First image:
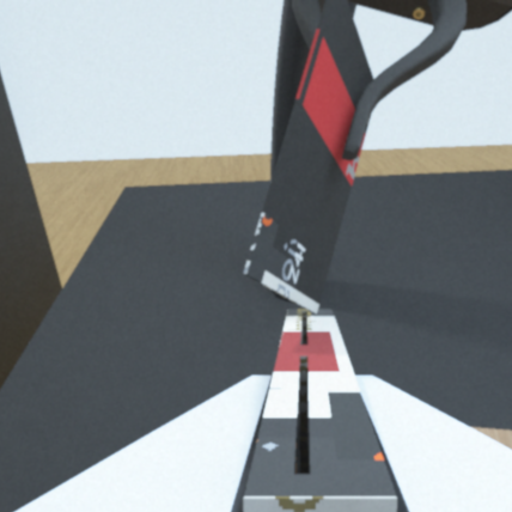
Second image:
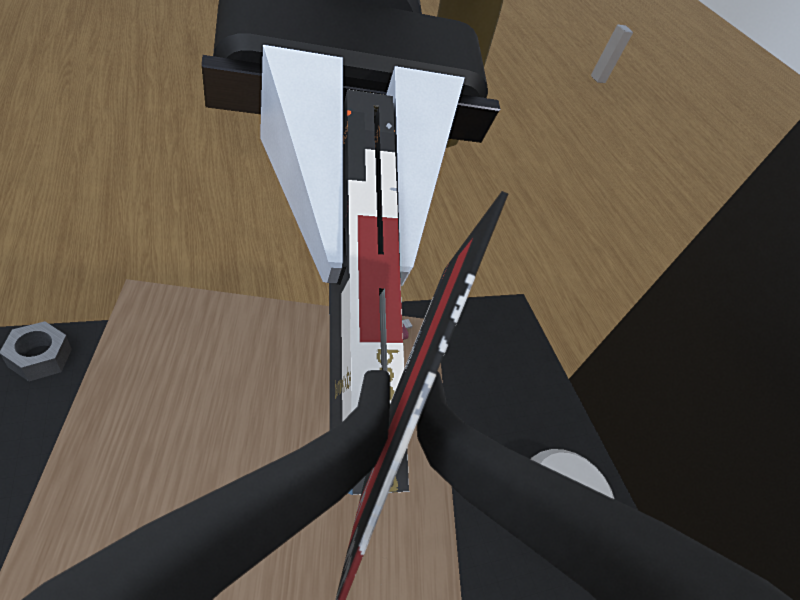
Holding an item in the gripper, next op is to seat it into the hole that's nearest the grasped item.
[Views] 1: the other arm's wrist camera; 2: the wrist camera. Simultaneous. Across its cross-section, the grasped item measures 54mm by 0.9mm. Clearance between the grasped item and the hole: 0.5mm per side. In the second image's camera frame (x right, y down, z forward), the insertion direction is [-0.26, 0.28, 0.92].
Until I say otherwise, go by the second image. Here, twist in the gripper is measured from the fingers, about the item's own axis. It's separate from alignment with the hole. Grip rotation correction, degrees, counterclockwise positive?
+22.4°

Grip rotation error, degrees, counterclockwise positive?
-22.4°

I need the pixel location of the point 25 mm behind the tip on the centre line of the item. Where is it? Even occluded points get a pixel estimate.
x=411, y=364

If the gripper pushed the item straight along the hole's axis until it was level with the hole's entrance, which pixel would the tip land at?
x=401, y=363

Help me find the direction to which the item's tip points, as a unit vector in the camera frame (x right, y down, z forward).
[0.01, 0.04, 1.00]

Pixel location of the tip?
x=410, y=357

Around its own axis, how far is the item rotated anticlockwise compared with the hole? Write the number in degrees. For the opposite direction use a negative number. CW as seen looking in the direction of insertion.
-22.4

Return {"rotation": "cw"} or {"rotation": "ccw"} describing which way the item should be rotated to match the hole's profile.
{"rotation": "ccw"}

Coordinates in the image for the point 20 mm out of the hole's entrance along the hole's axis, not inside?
x=402, y=365

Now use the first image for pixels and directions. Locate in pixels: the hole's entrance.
x=304, y=324

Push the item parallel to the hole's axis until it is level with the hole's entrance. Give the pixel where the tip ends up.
x=286, y=327

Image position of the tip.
x=286, y=297

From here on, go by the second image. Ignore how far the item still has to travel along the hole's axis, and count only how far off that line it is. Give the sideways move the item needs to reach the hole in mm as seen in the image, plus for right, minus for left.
-5.2 mm

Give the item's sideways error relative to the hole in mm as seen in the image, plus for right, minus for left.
+5.2 mm

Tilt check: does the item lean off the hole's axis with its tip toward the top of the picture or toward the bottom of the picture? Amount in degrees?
14.6° up

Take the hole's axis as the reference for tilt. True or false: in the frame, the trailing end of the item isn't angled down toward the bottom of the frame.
False

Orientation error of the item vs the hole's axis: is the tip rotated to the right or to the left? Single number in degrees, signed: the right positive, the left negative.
+14.9

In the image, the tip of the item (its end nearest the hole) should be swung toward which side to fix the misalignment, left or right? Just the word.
left

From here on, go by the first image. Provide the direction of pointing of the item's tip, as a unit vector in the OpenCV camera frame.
[-0.27, 0.95, -0.14]

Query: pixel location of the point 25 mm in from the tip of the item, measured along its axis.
x=308, y=218

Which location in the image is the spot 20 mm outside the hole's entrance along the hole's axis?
x=304, y=259

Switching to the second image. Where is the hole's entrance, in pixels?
x=384, y=377

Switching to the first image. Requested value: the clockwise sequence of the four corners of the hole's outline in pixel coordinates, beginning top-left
x=302, y=311, x=307, y=311, x=307, y=344, x=300, y=344

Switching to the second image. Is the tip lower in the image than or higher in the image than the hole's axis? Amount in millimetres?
4.4 mm higher

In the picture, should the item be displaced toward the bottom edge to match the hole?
Yes

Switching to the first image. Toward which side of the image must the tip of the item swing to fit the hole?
Right
